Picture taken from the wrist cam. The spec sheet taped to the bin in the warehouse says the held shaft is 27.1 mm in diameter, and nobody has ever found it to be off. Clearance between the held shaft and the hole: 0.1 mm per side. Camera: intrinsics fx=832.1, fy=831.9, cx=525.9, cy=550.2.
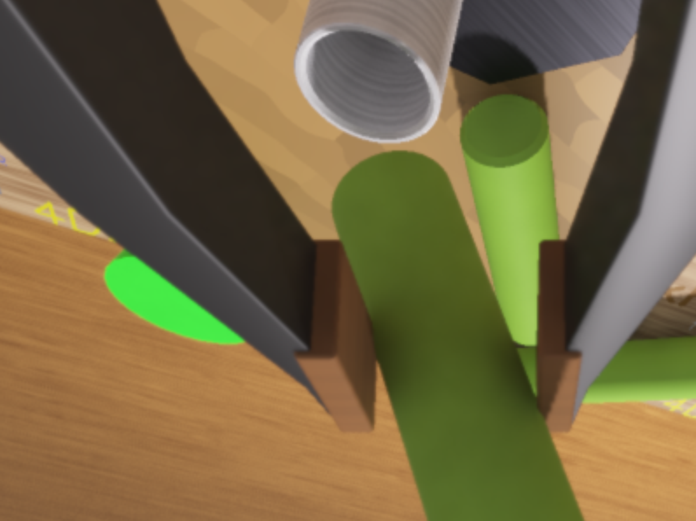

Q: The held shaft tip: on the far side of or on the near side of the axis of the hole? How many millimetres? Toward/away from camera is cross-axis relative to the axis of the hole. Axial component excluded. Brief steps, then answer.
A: Tip at (390, 197), hole at (367, 89)
Gap along the axis ≈ 21.3 mm
Pushed straight in, it lands at (407, 118)
Its miss has a component of 14.3 px to the far side
Scale that way ≈ 3.28 px/mm
Offset = 14.3 / 3.28 = 4.4 mm
Answer: 4.4 mm to the far side
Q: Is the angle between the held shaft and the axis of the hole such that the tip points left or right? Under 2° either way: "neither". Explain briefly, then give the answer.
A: Tip at (390, 197)
50 mm back along its center line: (454, 377)
If it were straight, that would be at (345, 402)
The difference has a component of 96.0 px right
At about 5.06 px/mm, that's 96.0 / 5.06 = 19.0 mm
Its back end leans asin(19.0 / 50) = 22° that way, so its tip points left
Answer: left
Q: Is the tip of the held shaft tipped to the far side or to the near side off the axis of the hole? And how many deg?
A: 16° to the far side
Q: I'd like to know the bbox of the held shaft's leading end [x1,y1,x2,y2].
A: [338, 152, 440, 237]
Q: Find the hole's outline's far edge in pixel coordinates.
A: (359, 131)
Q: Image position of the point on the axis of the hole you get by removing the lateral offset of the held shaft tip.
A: (348, 169)
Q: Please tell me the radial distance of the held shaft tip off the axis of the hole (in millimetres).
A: 10.8
